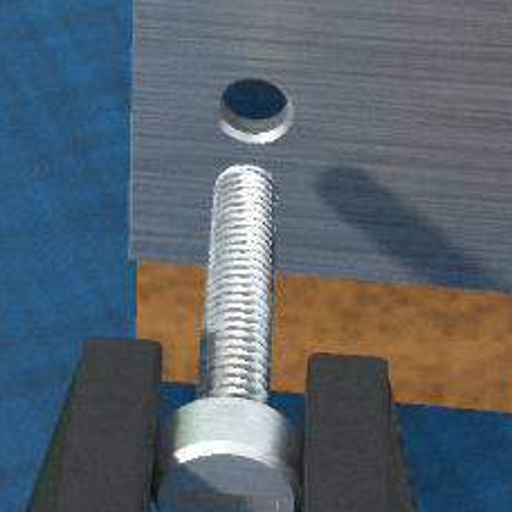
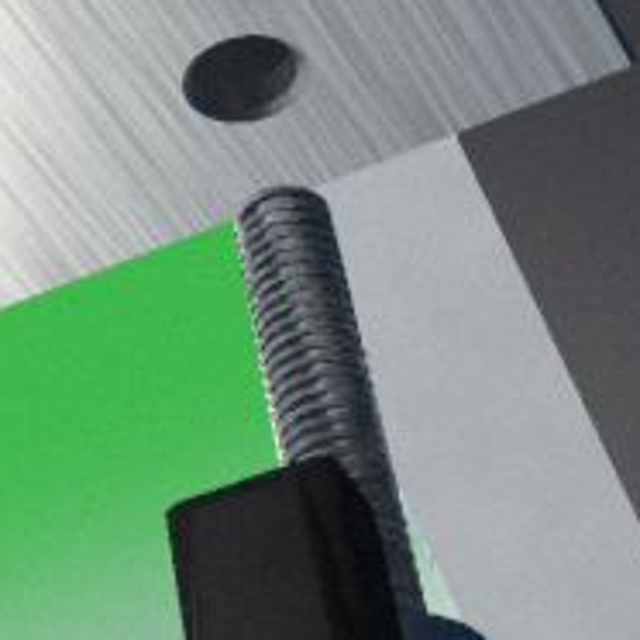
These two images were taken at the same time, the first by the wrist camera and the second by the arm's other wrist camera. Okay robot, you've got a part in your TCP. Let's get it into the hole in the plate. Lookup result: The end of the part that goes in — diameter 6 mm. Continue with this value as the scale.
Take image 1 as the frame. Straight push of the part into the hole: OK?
Yes. It's lined up and straight, so push it straight in.

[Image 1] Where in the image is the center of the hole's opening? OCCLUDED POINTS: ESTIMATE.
[253, 110]

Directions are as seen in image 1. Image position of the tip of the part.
[246, 187]

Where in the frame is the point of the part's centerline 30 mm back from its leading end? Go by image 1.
[230, 436]

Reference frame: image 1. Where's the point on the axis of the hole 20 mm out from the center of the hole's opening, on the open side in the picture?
[240, 246]

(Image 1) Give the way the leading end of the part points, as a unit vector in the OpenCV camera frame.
[0.07, -0.52, 0.85]

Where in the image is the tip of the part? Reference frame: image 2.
[280, 216]

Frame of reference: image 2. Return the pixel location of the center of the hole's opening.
[245, 79]

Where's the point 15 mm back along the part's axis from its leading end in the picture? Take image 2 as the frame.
[325, 416]

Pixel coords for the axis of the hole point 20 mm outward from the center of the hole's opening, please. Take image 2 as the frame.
[301, 328]

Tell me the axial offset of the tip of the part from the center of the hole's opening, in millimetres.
12 mm

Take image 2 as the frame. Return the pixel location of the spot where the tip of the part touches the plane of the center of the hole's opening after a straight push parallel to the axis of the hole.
[249, 78]

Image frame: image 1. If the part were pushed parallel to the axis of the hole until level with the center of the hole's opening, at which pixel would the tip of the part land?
[253, 112]
